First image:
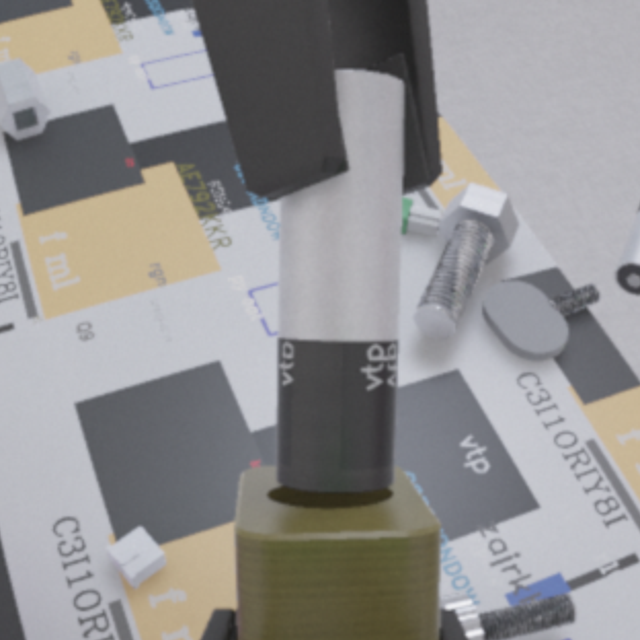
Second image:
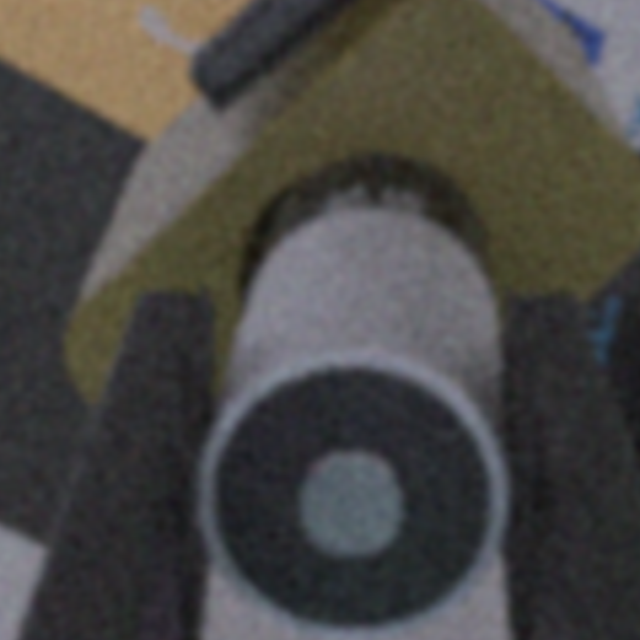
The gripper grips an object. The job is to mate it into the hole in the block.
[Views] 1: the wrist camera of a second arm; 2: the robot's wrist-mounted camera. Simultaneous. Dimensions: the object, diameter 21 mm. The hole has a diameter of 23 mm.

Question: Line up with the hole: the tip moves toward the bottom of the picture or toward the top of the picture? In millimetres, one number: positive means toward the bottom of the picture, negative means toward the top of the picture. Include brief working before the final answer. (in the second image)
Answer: Tip at (379, 259), hole at (357, 281)
Gap along the axis ≈ 2.9 mm
Pushed straight in, it lands at (378, 252)
Its miss has a component of 28.8 px toward the top of the picture
Scale that way ≈ 10.15 px/mm
Offset = 28.8 / 10.15 = 2.8 mm
Answer: 2.8
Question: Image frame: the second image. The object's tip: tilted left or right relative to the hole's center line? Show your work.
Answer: Tip at (379, 259)
50 mm back along its center line: (361, 414)
If it were straight, that would be at (383, 422)
The difference has a component of 21.9 px left
At about 13.42 px/mm, that's 21.9 / 13.42 = 1.6 mm
Its back end leans asin(1.6 / 50) = 2° that way, so its tip points right
Answer: right
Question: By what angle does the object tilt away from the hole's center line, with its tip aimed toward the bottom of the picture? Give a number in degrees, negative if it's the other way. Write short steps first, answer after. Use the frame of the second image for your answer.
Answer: Tip at (379, 259)
50 mm back along its center line: (361, 414)
If it were straight, that would be at (383, 422)
The difference has a component of 7.9 px toward the top of the picture
At about 12.69 px/mm, that's 7.9 / 12.69 = 0.6 mm
Its back end leans asin(0.6 / 50) = 1° that way, so its tip points toward the bottom of the picture
Answer: 1
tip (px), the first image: (335, 481)
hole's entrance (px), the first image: (330, 493)
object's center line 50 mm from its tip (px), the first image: (341, 195)
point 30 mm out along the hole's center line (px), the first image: (328, 326)
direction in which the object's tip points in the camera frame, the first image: [-0.02, 0.99, 0.15]
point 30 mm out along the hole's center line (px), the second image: (357, 371)
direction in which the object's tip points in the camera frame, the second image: [0.01, -0.09, 1.00]
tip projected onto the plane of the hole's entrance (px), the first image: (335, 497)
